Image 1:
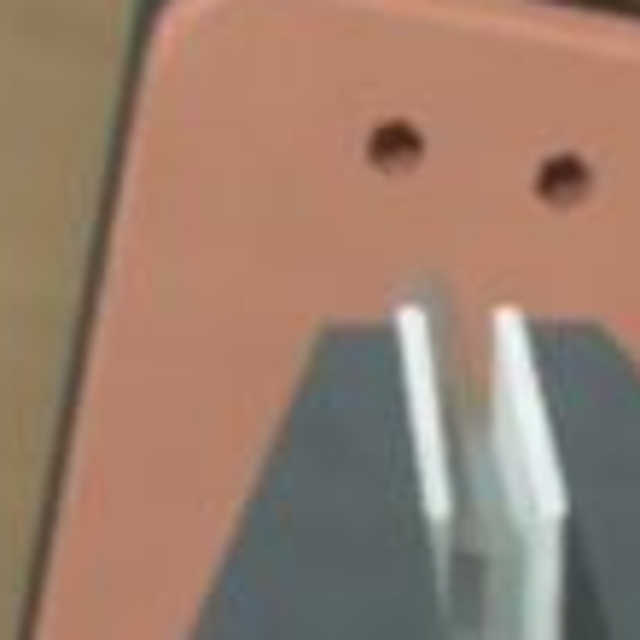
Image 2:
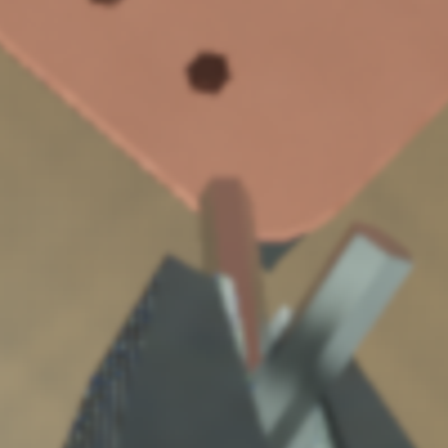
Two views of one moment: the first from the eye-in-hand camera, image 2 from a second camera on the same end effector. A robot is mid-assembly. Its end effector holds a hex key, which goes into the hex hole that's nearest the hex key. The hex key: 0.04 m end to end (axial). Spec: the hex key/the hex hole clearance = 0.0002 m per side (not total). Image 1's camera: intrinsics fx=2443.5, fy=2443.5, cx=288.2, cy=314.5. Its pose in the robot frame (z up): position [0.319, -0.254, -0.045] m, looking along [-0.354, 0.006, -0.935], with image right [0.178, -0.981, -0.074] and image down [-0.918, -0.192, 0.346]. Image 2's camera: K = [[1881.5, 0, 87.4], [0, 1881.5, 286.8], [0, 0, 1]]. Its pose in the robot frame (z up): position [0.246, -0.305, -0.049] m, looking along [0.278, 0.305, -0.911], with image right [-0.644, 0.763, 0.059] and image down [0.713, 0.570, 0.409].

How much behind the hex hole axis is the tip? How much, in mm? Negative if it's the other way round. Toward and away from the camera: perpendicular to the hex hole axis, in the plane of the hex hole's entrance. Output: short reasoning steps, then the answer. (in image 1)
Image 1: tip at (422, 293), hex hole at (395, 148)
Image 2: tip at (224, 196), hex hole at (208, 73)
Let g be the gap along the axis, d the offset away from image 1's camera, and s the offset to the right in image 1
s ≈ 0.3 mm
In image 1 it looks 8.3 mm out along the axis: 0.3 g + 0.95 d = 8.3
In image 2 it looks 8.9 mm out along the axis: 0.26 g - 0.79 d - 0.56 s = 8.9
Solving: g = 31.3 mm, d = -1.2 mm
Answer: -1.2
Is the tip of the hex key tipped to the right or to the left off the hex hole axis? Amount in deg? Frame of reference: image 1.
1° left
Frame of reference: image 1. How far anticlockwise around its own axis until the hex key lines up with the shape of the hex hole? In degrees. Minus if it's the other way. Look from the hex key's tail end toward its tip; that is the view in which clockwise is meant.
-12
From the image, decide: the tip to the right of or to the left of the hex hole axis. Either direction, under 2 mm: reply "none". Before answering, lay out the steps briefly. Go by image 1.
Tip at (422, 293), hex hole at (395, 148)
Gap along the axis ≈ 31.1 mm
Pushed straight in, it lands at (398, 131)
Its miss has a component of 5.0 px to the right
Scale that way ≈ 14.71 px/mm
Offset = 5.0 / 14.71 = 0.3 mm
Answer: none
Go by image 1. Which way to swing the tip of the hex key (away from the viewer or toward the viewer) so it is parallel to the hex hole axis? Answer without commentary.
Toward
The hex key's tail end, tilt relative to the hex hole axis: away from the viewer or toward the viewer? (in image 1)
Toward
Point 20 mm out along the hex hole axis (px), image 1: (409, 246)
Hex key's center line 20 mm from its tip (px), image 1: (449, 423)
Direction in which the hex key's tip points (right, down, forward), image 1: [-0.01, -0.32, 0.95]
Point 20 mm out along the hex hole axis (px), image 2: (224, 139)
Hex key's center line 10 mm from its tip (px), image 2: (229, 248)
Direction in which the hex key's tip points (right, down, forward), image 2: [0.03, -0.39, 0.92]
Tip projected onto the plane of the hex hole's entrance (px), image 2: (199, 83)
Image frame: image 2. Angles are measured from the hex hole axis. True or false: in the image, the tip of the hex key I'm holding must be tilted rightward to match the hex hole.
False
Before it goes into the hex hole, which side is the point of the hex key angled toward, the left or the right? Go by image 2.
It's angled toward the right.
